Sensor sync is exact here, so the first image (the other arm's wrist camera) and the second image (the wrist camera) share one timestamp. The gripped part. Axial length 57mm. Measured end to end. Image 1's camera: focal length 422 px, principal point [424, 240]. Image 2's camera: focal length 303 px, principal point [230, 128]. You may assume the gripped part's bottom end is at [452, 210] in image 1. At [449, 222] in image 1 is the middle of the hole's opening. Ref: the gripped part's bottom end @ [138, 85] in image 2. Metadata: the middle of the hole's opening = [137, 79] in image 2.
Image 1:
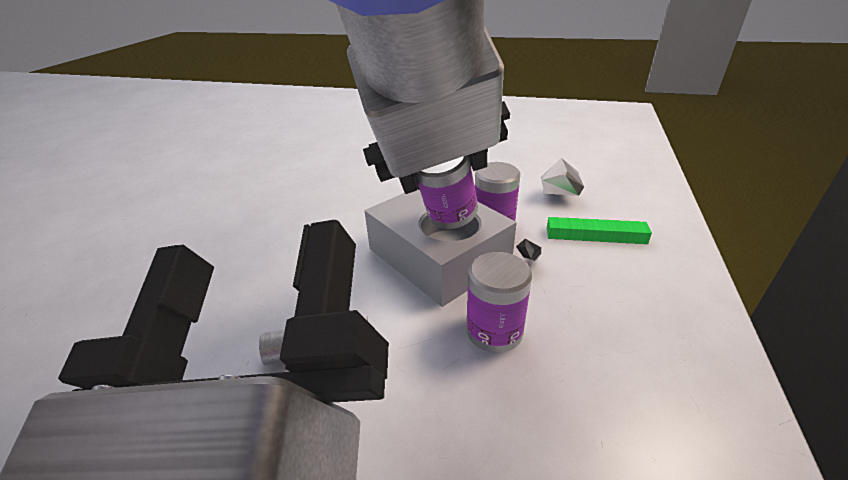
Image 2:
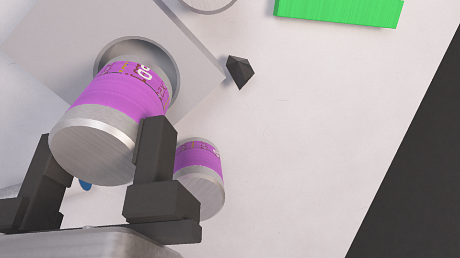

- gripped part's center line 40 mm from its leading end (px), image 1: [443, 173]
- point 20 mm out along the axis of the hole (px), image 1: [449, 200]
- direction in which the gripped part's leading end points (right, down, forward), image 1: [0.22, 0.60, 0.77]
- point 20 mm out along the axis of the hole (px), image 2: [130, 89]
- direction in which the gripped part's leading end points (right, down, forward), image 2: [0.08, -0.64, 0.77]
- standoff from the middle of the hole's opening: 11 mm
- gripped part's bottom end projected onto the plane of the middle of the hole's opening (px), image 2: [141, 80]
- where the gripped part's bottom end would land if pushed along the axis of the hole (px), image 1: [452, 222]

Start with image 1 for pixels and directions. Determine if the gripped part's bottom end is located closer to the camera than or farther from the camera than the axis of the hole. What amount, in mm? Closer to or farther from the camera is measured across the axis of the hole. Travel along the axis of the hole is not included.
closer, 1 mm

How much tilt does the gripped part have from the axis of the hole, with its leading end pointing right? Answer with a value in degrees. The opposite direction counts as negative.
9.7

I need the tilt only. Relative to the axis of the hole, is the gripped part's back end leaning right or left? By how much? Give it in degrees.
left, 9.7 deg

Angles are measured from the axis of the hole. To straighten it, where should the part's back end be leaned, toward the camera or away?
It should be leaned away from the camera.

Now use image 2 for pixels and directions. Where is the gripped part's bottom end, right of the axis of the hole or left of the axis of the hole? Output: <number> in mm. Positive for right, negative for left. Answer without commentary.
2
